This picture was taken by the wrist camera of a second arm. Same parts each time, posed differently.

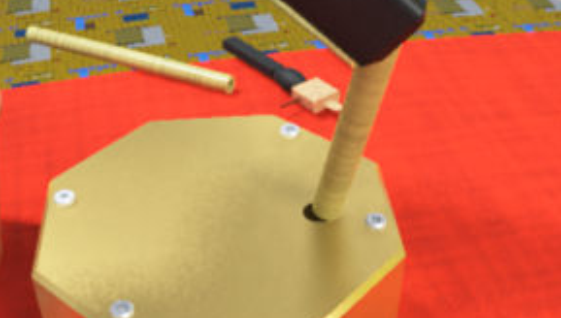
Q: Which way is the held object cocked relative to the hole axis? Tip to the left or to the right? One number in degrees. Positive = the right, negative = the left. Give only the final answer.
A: -8.8
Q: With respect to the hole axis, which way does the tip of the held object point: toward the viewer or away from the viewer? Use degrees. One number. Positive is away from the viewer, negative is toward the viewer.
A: +15.9
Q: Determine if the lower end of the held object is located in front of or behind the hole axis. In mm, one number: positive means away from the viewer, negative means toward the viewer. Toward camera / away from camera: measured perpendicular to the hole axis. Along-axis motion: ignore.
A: 0
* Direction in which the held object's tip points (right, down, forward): [-0.18, 0.52, 0.84]
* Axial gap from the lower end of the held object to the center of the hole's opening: 1 mm

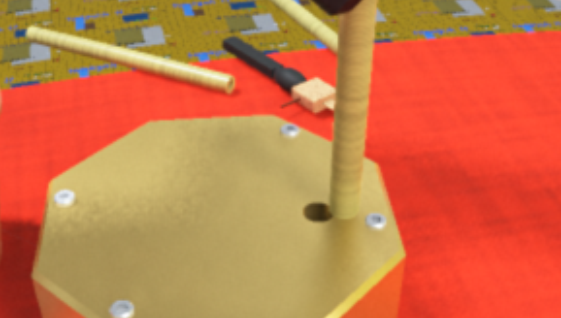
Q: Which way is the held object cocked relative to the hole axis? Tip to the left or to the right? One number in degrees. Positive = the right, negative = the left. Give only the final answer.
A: +0.1
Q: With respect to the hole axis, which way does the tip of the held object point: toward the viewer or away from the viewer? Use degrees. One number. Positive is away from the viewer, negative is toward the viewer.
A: +5.1
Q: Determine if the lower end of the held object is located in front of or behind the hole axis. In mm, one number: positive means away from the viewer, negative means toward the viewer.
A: +1
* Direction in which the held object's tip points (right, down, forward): [-0.03, 0.68, 0.73]
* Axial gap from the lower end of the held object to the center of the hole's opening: 0 mm

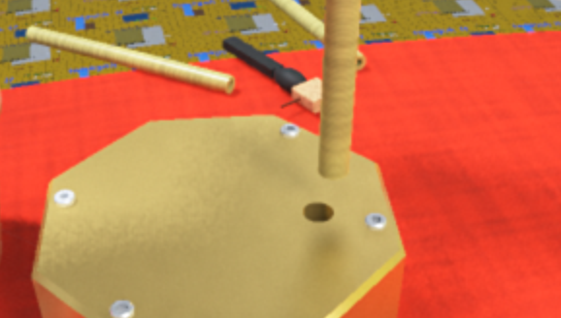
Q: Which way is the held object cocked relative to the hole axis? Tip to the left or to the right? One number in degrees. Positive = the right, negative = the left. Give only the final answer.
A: 0.0
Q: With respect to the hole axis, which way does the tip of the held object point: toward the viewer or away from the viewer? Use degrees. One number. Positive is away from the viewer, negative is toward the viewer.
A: 0.0
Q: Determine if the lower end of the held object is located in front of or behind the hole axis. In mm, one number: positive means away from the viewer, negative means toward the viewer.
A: +3
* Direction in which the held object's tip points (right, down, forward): [-0.04, 0.74, 0.67]
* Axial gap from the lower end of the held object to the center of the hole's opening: 10 mm

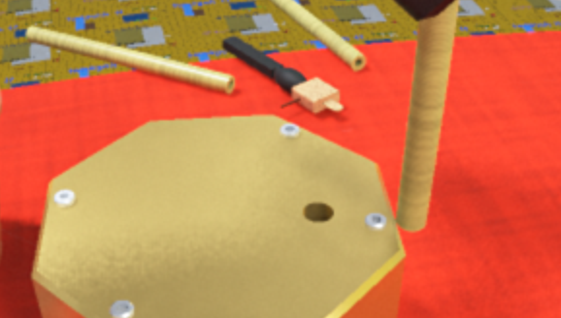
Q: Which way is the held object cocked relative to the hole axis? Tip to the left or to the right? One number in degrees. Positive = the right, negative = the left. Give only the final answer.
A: 0.0
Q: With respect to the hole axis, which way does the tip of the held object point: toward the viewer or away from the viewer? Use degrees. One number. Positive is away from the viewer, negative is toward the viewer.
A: +2.7
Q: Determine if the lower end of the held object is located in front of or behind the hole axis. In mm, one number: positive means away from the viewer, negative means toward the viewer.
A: -1
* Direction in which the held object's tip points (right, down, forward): [-0.03, 0.71, 0.70]
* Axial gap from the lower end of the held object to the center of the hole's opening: 1 mm

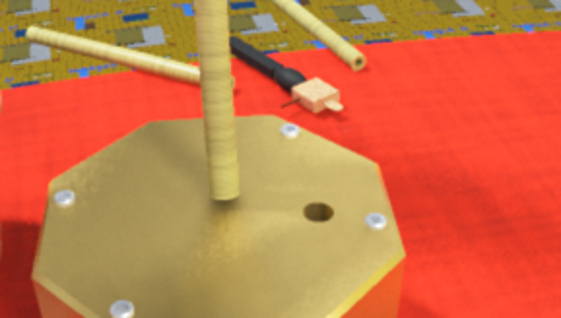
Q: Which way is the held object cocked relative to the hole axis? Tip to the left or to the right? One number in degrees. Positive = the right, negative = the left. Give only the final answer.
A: +3.1
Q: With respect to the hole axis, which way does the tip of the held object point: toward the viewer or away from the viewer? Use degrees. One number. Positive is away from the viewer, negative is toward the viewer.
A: -17.0
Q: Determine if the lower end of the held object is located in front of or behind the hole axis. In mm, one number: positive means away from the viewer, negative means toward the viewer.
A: +5
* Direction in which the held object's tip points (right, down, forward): [0.03, 0.91, 0.42]
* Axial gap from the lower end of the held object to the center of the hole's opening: 1 mm

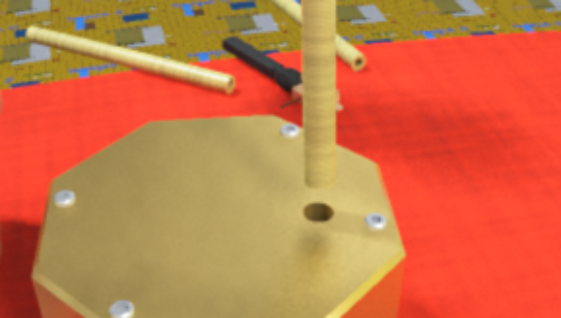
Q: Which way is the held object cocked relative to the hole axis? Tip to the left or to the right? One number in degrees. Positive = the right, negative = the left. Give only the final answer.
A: +2.8
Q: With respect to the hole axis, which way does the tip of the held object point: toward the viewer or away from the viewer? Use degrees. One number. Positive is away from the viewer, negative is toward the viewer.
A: -11.6
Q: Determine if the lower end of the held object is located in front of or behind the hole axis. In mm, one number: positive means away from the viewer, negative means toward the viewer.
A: 0
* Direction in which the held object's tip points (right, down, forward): [0.01, 0.86, 0.50]
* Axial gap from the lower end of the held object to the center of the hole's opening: 8 mm
